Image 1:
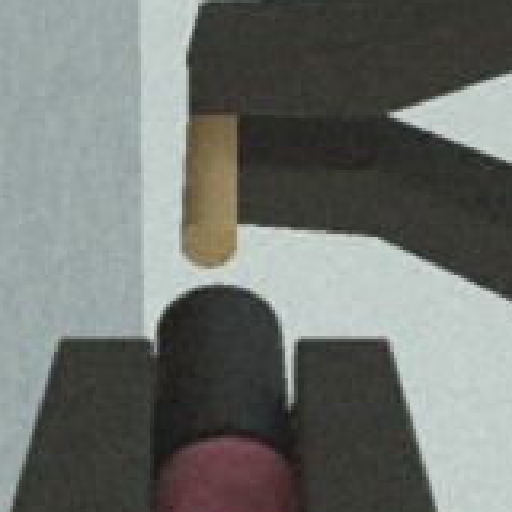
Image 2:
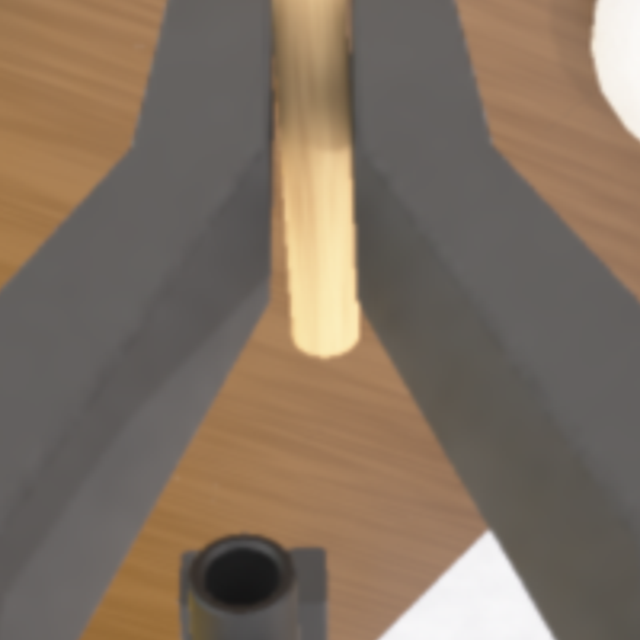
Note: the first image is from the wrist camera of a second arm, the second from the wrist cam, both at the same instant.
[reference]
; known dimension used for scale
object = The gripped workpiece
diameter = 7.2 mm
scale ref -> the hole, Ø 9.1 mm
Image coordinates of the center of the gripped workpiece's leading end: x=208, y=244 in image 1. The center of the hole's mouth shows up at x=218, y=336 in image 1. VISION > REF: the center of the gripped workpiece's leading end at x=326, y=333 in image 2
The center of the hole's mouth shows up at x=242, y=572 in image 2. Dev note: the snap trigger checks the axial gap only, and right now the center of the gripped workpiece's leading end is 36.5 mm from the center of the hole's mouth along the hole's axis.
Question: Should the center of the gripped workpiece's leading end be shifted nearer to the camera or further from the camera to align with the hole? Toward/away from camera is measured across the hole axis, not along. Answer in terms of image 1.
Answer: nearer

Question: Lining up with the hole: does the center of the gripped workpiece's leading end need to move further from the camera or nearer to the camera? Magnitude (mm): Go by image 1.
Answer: nearer, 10.2 mm

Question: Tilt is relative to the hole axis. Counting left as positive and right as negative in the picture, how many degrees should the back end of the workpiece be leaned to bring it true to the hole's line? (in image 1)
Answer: 2°

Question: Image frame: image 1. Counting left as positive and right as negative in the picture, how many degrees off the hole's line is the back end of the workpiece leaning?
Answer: -2°

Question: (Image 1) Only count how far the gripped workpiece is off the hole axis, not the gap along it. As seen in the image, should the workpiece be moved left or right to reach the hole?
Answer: Right

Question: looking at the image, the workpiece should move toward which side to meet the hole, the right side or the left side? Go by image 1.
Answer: the right side

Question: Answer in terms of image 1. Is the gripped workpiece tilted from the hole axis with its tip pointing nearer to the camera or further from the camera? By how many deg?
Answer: further, 2 degrees
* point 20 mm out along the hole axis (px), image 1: x=214, y=239
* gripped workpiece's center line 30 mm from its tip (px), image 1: x=211, y=129
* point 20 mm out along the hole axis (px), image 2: x=236, y=450
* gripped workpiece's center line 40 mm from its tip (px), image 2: x=309, y=16
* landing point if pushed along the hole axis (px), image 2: x=327, y=567
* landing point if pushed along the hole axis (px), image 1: x=215, y=415

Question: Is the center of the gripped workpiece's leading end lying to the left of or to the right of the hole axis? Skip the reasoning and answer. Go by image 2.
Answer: right

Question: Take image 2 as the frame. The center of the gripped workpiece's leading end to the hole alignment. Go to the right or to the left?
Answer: left
